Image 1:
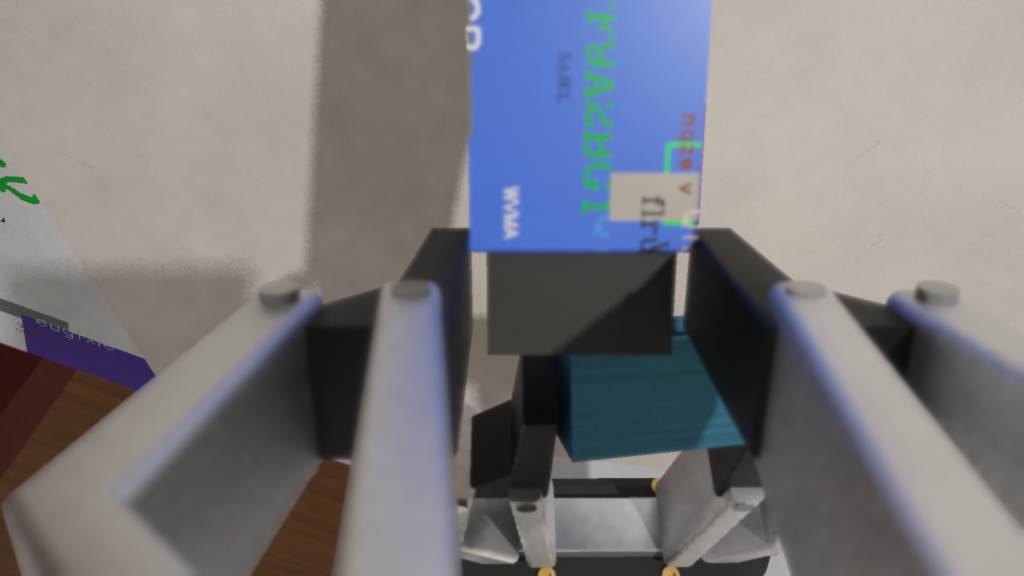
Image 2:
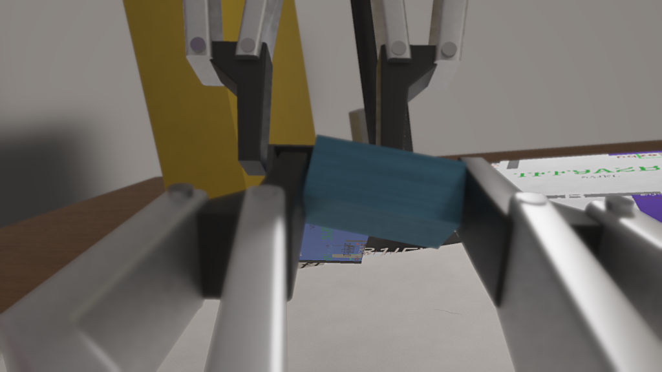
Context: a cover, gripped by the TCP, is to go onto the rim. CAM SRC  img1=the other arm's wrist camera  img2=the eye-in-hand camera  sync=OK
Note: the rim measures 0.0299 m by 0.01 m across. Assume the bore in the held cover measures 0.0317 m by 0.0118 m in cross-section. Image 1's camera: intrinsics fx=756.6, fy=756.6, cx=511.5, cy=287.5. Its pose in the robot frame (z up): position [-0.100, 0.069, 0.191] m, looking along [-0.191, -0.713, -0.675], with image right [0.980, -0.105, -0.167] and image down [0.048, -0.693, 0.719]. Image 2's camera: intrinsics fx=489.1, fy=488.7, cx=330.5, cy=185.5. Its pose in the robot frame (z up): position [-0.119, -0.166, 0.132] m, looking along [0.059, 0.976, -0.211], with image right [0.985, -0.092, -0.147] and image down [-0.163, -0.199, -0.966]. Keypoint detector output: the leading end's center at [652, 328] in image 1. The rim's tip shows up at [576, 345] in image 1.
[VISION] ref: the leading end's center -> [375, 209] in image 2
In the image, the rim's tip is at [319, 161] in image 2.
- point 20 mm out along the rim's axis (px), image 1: [574, 453]
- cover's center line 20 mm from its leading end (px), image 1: [651, 428]
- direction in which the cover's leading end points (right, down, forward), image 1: [-0.03, -0.98, -0.21]
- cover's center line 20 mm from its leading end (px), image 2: [385, 180]
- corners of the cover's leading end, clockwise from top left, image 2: [316, 171], [443, 195], [437, 249], [304, 223]
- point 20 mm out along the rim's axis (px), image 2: [317, 128]
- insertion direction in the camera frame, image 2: [0.00, 0.35, 0.94]
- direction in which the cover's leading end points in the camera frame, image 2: [-0.03, 0.37, 0.93]
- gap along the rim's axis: 1.4 mm
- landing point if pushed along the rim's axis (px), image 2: [374, 211]
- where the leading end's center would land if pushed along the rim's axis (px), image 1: [652, 321]
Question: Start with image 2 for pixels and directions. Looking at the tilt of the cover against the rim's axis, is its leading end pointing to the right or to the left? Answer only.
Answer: left
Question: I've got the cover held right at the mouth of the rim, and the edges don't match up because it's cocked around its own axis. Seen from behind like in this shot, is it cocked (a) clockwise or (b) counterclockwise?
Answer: a
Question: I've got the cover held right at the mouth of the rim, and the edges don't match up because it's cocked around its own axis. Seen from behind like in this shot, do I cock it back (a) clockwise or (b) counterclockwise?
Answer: b
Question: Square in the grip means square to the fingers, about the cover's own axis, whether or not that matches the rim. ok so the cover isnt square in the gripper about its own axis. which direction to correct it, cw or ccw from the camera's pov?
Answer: ccw
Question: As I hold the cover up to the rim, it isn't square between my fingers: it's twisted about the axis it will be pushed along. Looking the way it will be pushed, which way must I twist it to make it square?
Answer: Counterclockwise
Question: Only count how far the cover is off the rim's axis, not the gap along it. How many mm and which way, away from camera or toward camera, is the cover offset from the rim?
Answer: 13.3 mm toward the camera.
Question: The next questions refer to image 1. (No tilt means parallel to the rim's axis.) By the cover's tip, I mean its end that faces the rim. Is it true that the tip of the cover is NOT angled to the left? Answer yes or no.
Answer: no
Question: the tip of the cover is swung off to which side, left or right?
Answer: left
